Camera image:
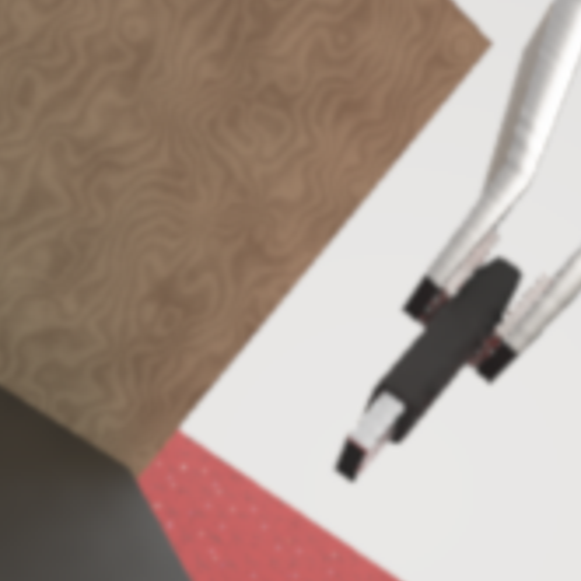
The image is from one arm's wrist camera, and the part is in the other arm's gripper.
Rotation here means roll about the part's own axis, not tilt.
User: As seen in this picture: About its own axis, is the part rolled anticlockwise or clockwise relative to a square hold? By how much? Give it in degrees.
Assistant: 9° anticlockwise
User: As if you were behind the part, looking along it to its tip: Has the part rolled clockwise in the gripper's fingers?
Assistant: Yes
